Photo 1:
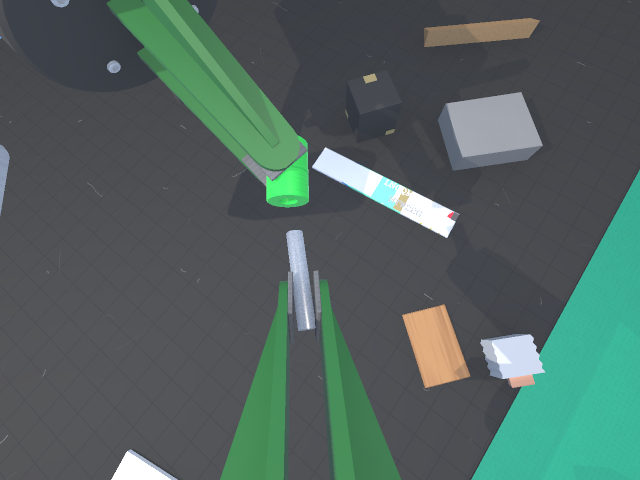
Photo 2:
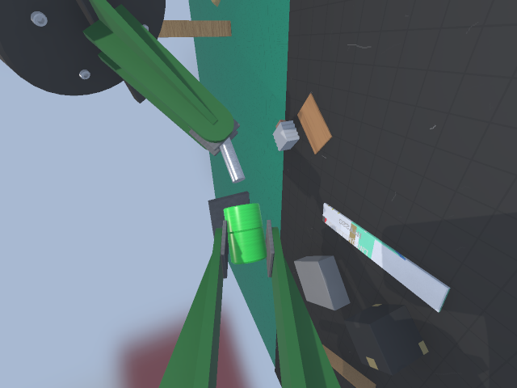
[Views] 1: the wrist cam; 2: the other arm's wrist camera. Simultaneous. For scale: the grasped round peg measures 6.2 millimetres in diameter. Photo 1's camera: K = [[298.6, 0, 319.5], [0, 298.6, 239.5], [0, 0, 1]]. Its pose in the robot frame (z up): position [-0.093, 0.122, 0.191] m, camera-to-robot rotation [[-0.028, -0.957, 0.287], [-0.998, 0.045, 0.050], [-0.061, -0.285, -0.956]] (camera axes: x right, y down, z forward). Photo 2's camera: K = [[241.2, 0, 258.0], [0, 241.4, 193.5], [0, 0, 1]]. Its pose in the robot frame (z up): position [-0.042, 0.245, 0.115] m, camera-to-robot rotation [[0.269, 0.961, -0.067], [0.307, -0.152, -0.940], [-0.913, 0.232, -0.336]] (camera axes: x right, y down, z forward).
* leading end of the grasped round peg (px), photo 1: (294, 233)
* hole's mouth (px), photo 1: (287, 201)
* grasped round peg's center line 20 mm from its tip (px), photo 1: (301, 284)
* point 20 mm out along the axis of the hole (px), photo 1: (288, 253)
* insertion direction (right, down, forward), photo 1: [-0.04, -0.98, 0.18]
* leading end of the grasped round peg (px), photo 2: (238, 180)
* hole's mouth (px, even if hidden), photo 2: (241, 206)
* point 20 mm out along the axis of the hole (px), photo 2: (234, 163)
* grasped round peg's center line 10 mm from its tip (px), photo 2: (231, 161)
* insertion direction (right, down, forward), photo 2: [0.16, 0.98, -0.11]
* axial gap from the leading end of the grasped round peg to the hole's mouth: 12 mm
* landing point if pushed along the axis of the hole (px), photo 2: (243, 206)
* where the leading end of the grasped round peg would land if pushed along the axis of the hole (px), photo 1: (293, 202)

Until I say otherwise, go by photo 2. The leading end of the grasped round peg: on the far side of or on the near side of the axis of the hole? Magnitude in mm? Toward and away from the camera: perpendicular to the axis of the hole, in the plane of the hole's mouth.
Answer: far side, 2 mm

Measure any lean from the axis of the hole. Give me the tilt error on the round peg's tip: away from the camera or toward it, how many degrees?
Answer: Toward the camera, 4.7°

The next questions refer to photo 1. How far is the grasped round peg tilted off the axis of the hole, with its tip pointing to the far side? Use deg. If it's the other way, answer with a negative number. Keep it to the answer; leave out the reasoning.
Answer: 10.9

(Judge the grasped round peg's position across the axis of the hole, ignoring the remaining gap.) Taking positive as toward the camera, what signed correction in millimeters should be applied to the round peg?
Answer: +1 mm
